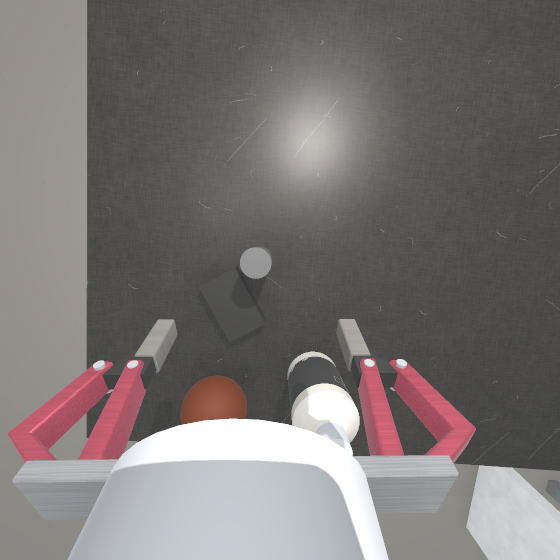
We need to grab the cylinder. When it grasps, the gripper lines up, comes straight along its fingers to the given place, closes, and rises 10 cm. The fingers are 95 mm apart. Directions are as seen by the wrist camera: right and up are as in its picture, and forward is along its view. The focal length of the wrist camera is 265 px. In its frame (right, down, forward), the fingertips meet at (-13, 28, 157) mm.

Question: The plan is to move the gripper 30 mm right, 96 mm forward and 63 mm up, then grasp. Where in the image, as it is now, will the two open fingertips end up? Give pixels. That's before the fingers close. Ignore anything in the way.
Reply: (247, 243) and (346, 243)

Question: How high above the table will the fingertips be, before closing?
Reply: 66 mm

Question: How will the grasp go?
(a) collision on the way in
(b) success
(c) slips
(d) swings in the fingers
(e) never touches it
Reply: a
